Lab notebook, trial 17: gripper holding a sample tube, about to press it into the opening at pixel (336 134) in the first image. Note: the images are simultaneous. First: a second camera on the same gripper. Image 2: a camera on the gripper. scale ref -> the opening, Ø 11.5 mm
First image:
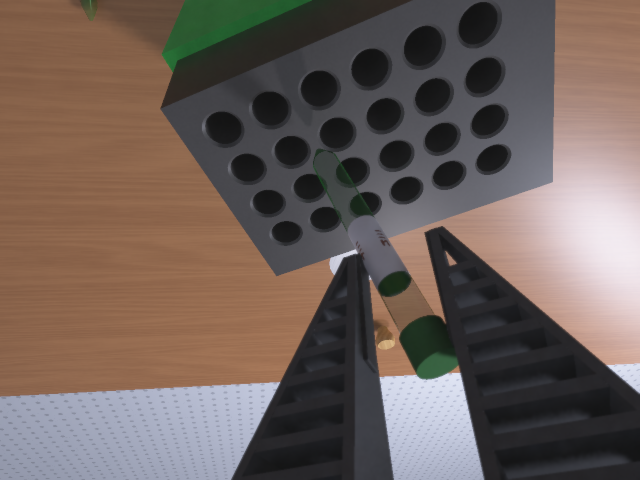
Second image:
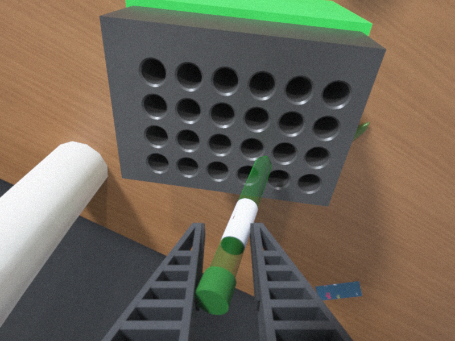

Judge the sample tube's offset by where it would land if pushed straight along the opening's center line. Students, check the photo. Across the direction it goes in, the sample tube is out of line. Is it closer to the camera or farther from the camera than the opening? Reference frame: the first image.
Farther

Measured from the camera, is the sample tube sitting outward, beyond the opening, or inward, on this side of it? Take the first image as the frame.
Outward

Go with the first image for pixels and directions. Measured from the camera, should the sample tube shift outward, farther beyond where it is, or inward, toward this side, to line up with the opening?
Inward

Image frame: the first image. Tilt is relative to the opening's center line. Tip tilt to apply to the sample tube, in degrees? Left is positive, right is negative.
-10°

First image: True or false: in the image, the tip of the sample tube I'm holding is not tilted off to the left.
False

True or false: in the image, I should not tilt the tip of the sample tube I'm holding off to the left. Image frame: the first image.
True

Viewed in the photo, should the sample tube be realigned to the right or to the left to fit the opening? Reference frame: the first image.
Right

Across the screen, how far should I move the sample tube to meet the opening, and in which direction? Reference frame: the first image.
7.1 mm to the right

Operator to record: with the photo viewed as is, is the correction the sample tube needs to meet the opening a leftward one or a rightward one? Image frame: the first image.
Rightward
